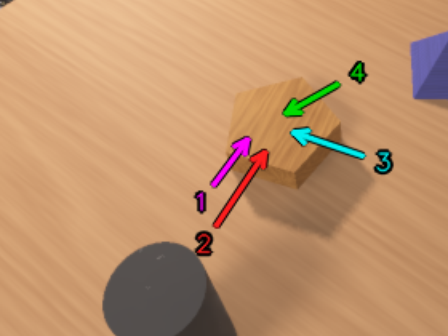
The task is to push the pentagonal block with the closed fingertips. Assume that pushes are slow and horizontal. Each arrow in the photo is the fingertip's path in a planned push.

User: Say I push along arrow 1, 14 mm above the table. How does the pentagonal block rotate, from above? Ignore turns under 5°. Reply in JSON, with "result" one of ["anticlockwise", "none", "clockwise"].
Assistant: {"result": "clockwise"}
